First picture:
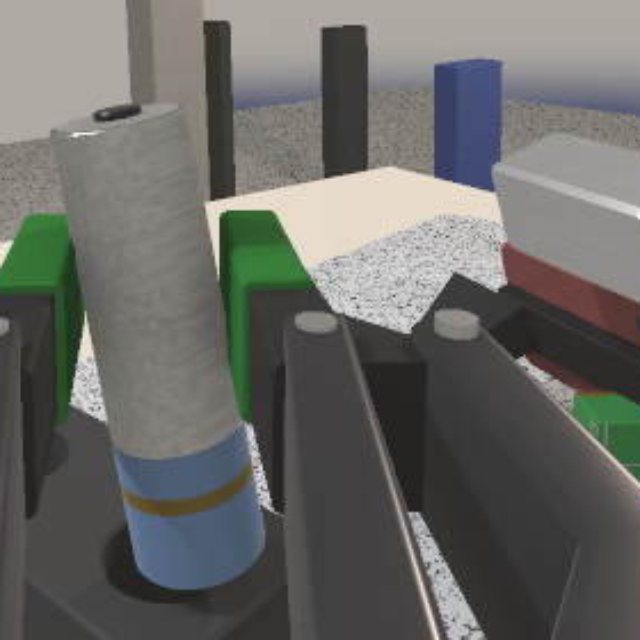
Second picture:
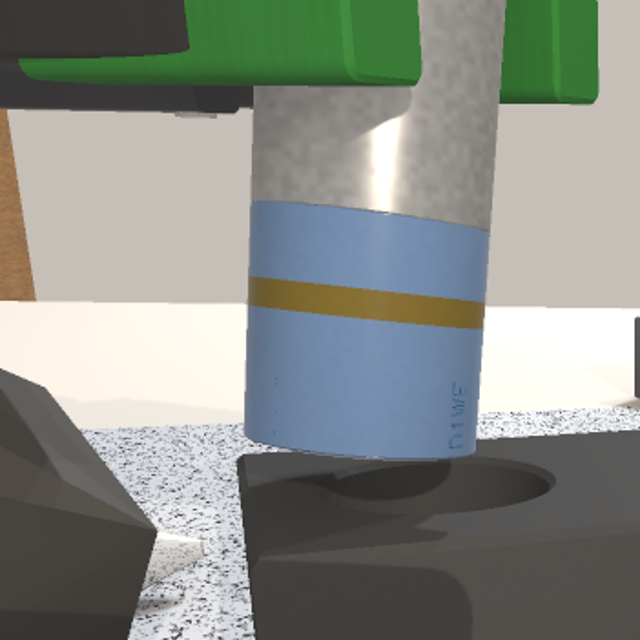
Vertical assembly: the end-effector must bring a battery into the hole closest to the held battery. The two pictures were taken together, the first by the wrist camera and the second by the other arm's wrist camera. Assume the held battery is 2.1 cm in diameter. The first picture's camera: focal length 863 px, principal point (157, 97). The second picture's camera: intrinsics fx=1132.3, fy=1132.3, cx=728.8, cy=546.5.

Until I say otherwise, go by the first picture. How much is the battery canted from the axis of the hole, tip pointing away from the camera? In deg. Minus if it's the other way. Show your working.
If it were straight, the battery would be seen about 54° from end-on
It's seen about 56° from end-on
Its top leans 56 - 54 = 2° further from the camera, so its tip points nearer to the camera
Answer: -2

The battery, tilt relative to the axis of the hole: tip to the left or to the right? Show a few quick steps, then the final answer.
Tip at (200, 545)
50 mm back along its center line: (142, 244)
If it were straight, that would be at (187, 243)
The difference has a component of 45.4 px to the left
At about 6.6 px/mm, that's 45.4 / 6.6 = 6.9 mm
Its top leans asin(6.9 / 50) = 8° that way, so its tip points to the right
Answer: Right

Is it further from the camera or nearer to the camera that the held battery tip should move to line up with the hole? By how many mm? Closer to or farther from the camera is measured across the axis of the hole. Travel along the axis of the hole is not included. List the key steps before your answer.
The first picture: tip at (200, 545), hole at (169, 551)
The second picture: tip at (362, 445), hole at (437, 482)
Let g be the gap along the axis, d the offset away from the first picture's camera, and s the offset to the right in the first picture
s ≈ 5.0 mm
In the first picture it looks 0.6 mm out along the axis: 0.8 g + 0.59 d - 0.01 s = 0.6
In the second picture it looks 3.8 mm out along the axis: 0.97 g - 0.14 d - 0.2 s = 3.8
Solving: g = 4.3 mm, d = -4.7 mm
Answer: 4.7 mm further

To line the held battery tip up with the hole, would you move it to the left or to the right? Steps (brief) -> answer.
Tip at (200, 545), hole at (169, 551)
Gap along the axis ≈ 4.3 mm
Pushed straight in, it lands at (201, 569)
Its miss has a component of 31.0 px to the right
Scale that way ≈ 6.15 px/mm
Offset = 31.0 / 6.15 = 5.0 mm
Answer: Left
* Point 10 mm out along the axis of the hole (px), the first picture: (166, 496)
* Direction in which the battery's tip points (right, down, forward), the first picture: [0.18, 0.98, 0.11]
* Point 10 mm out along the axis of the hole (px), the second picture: (431, 381)
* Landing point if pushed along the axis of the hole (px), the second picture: (366, 488)

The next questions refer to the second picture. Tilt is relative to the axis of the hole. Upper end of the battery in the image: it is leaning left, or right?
right
